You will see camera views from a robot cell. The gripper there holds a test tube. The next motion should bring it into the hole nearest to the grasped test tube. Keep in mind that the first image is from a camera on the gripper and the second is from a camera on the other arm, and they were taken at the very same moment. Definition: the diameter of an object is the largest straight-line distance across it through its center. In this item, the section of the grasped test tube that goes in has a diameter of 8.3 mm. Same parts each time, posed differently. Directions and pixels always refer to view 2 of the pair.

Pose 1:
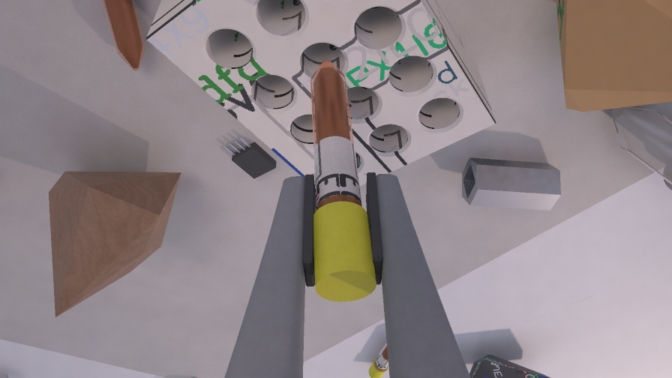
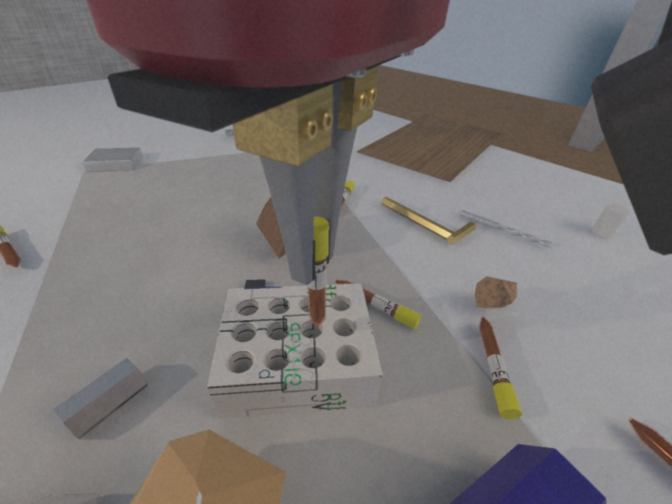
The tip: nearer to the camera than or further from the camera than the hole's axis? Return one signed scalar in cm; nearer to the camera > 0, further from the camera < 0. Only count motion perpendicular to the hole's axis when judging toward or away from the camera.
0.33
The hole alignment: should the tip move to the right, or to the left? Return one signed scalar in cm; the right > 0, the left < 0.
-0.31
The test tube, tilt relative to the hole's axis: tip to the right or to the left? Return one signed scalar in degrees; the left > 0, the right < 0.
-1
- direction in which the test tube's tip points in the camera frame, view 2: [-0.02, 0.76, 0.65]

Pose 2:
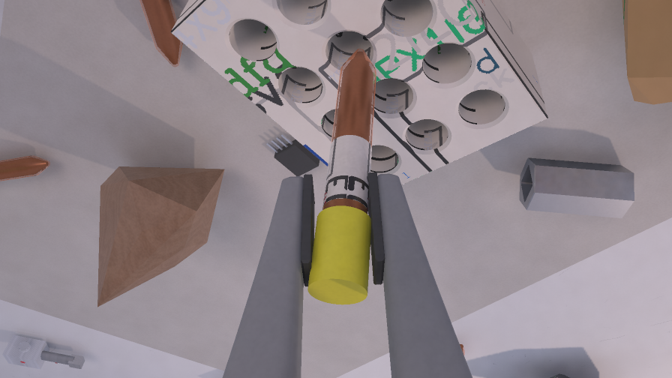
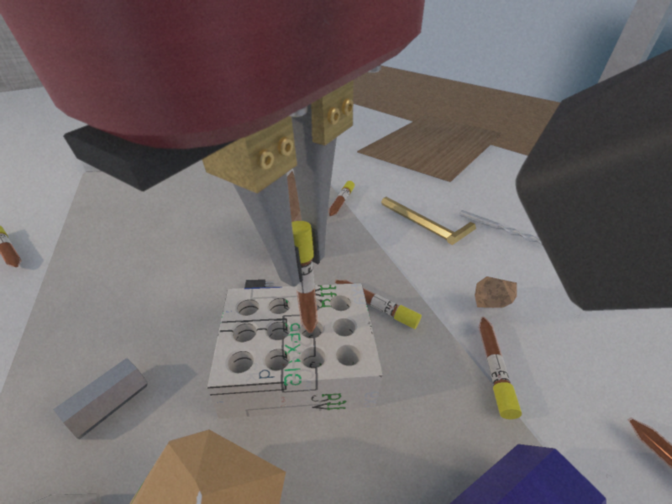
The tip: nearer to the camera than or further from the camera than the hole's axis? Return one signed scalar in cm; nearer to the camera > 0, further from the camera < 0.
0.30
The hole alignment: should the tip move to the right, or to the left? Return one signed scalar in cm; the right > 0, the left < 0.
0.05
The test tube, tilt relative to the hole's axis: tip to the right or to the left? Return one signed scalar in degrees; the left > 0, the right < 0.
-4
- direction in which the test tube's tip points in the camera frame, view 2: [0.04, 0.80, 0.59]

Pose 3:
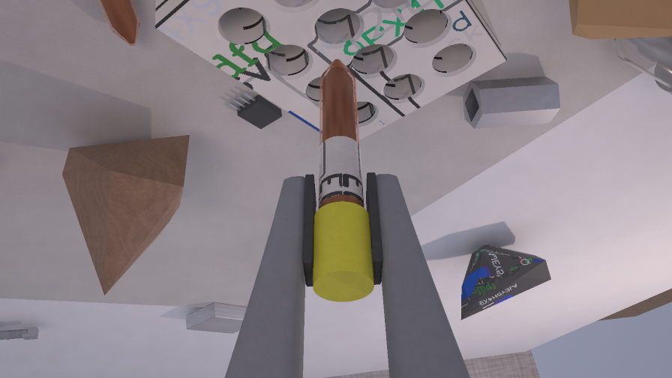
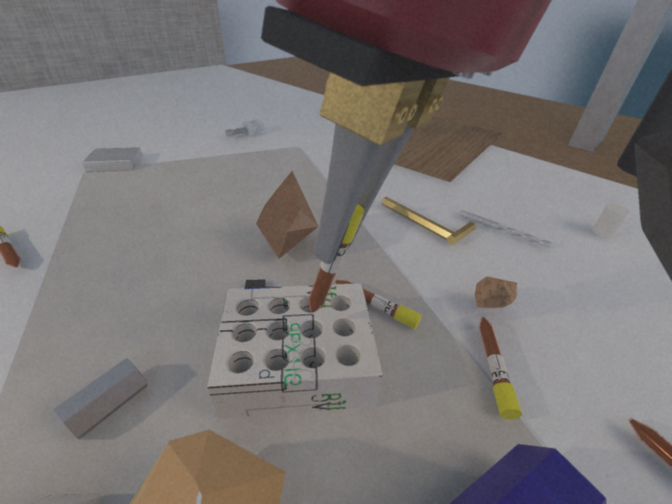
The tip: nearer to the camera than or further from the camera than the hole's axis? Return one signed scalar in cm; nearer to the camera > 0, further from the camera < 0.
-0.19
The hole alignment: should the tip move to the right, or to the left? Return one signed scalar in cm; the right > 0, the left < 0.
-0.05
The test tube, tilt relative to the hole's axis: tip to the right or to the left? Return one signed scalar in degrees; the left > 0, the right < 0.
14
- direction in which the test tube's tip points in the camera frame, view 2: [-0.29, 0.76, 0.59]

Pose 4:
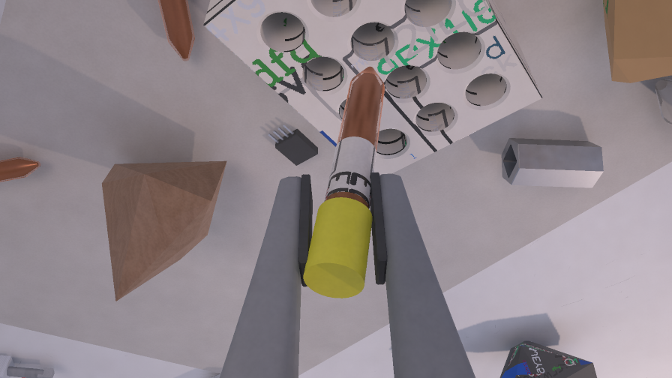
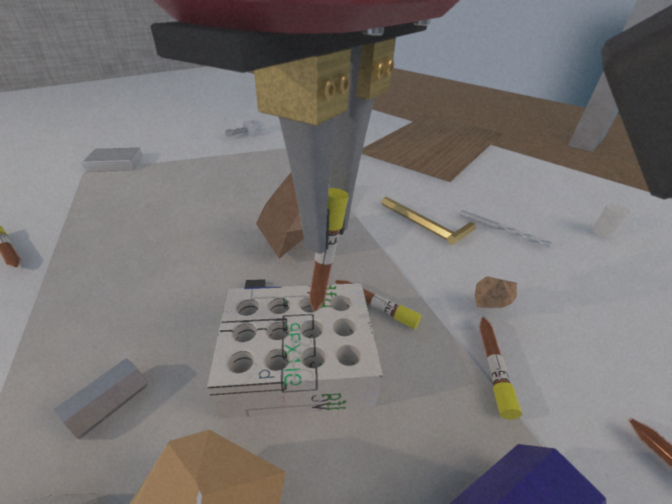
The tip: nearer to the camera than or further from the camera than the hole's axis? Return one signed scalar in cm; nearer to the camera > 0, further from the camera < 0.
-0.07
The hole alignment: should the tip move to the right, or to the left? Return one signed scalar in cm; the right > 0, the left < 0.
-0.17
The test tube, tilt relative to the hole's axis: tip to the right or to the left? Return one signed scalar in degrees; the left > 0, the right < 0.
8
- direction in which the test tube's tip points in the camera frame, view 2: [-0.16, 0.83, 0.53]

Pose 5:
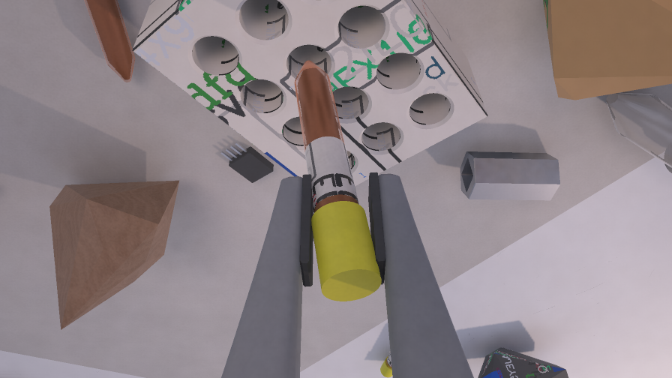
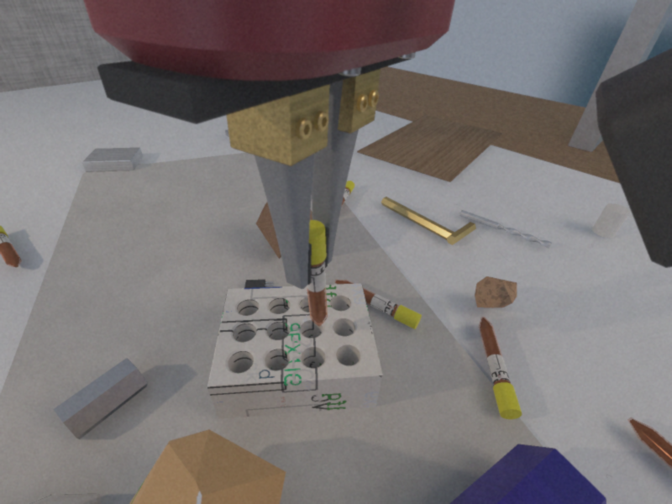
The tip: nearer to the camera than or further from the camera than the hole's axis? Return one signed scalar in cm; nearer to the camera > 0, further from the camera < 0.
0.28
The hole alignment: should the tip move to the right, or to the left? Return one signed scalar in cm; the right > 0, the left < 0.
-0.40
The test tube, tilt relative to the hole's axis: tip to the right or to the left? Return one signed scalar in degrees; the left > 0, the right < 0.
-4
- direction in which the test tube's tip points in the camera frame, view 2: [0.02, 0.72, 0.69]
